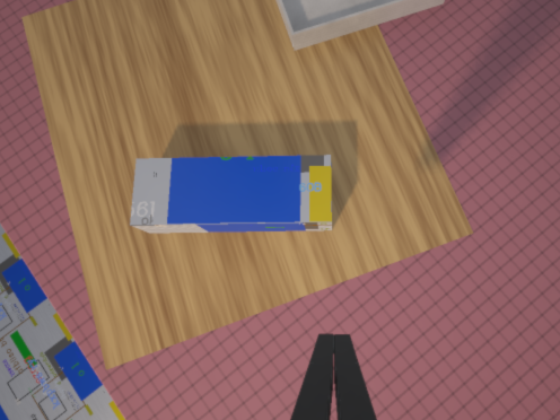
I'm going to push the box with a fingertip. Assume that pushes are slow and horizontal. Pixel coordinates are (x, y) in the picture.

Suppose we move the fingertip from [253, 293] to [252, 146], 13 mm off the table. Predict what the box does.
It slides, and turns counterclockwise by about 40° (seen from above).
